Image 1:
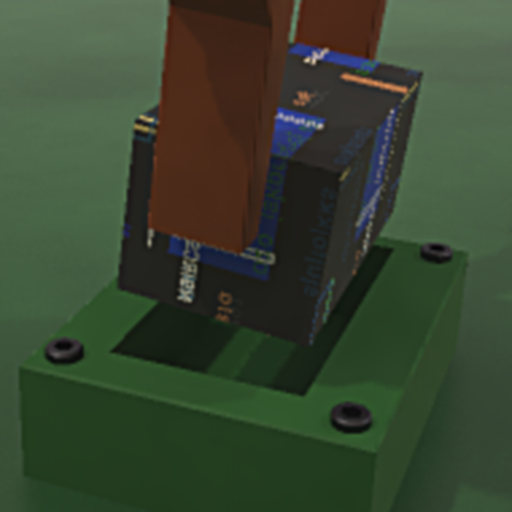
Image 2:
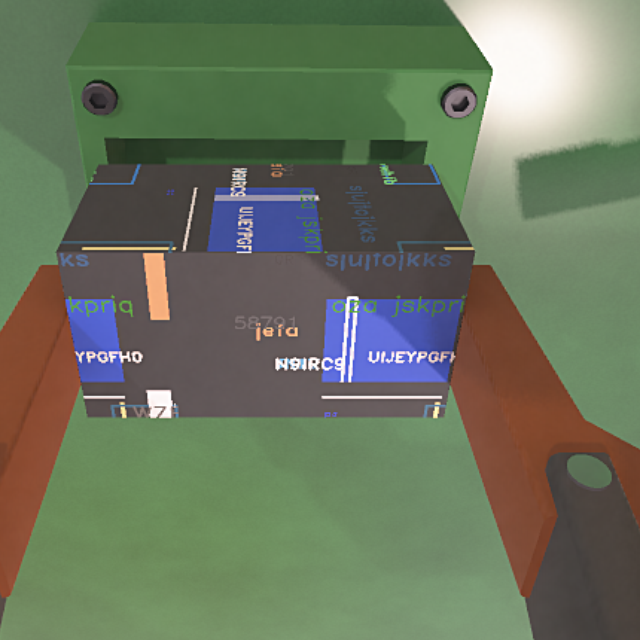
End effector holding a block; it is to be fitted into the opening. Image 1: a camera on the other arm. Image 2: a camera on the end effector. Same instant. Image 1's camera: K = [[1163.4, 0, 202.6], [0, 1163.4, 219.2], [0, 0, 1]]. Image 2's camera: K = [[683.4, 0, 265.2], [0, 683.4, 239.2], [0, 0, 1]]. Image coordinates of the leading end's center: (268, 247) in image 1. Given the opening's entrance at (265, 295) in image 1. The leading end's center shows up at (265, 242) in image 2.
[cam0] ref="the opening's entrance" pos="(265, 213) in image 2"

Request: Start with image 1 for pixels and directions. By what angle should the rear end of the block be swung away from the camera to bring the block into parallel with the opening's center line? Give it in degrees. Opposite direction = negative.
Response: 1
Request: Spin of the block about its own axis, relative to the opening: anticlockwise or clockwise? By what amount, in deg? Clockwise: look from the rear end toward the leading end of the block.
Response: 1° anticlockwise
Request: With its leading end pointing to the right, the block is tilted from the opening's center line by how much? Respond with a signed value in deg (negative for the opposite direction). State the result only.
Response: -6
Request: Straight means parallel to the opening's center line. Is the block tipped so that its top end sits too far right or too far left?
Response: right
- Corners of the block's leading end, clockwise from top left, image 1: (116, 289), (238, 172), (392, 212), (309, 347)
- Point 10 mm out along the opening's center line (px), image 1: (268, 246)
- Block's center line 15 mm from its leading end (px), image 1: (281, 171)
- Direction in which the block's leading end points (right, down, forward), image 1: [-0.13, 0.90, 0.42]
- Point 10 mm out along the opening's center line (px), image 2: (266, 243)
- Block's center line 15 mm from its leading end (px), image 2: (265, 287)
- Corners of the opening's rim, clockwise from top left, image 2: (104, 137), (428, 140), (403, 277), (124, 276)
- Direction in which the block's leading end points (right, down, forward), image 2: [0.00, -0.52, 0.85]
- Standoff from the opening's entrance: 10 mm
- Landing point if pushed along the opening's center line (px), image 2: (265, 212)
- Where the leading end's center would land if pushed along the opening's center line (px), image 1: (266, 295)
